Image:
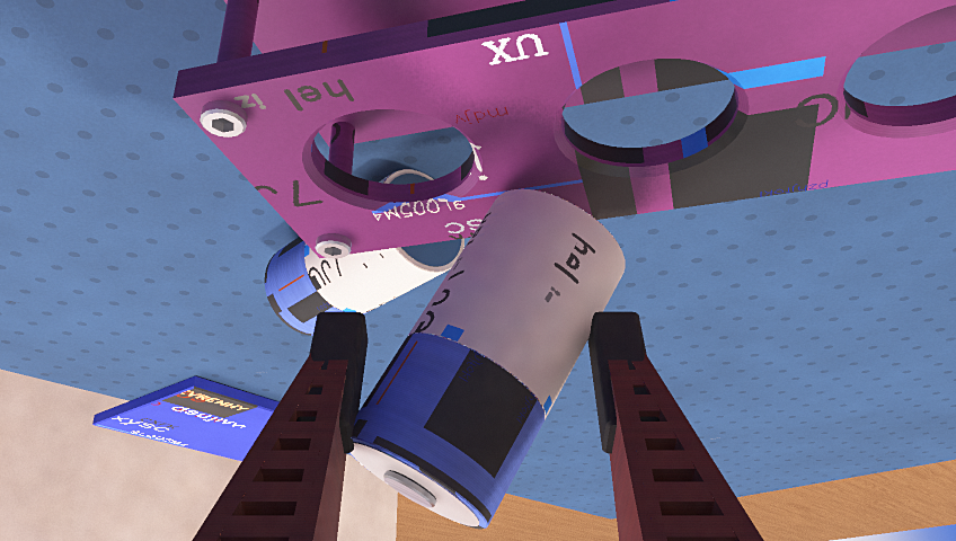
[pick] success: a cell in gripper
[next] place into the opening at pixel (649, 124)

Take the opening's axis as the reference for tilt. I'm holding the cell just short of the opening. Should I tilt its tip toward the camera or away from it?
Toward the camera.
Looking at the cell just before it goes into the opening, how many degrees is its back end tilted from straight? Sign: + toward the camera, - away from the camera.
+6°
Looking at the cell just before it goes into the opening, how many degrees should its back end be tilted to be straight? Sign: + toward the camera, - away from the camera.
-6°
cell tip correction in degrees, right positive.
-29
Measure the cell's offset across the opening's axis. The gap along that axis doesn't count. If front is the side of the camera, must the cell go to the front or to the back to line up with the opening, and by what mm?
To the front, 20.3 mm.
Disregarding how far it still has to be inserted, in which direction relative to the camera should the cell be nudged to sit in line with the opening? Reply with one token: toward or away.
toward
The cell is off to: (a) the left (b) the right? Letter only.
a
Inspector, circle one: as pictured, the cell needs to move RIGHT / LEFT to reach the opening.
Right
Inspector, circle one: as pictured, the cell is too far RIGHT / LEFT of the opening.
Left
